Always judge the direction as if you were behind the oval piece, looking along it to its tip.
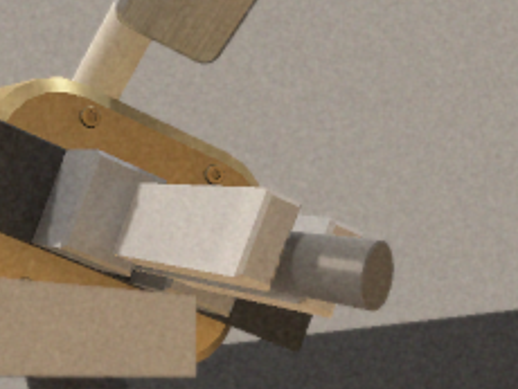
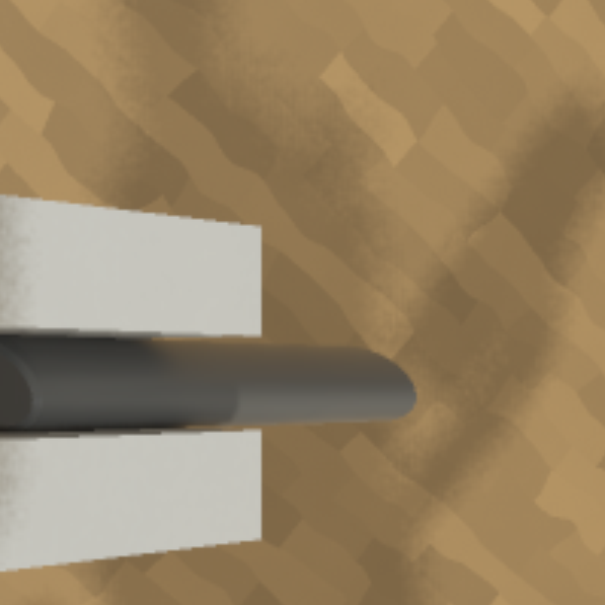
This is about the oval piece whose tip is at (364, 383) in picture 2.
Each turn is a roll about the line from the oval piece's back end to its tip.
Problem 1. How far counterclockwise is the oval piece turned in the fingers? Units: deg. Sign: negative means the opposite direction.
-16
